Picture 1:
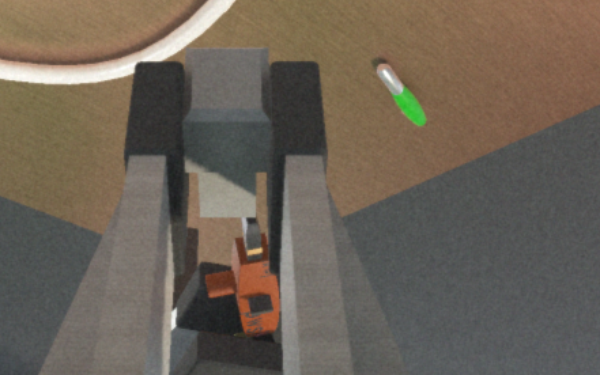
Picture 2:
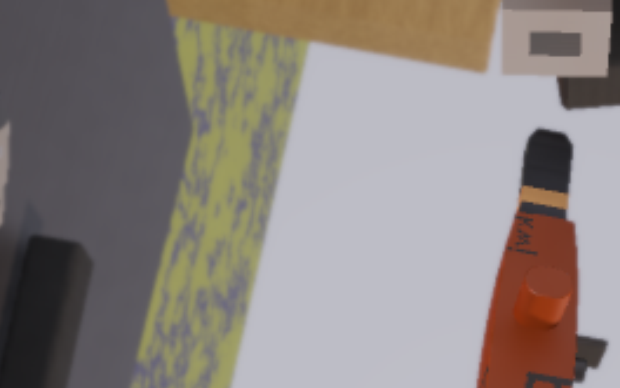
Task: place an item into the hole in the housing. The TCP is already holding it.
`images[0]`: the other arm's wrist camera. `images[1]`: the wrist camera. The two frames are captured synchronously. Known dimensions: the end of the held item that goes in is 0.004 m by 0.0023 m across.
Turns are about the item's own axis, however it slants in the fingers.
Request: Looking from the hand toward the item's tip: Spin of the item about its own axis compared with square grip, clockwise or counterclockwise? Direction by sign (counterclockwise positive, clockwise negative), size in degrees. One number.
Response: -10
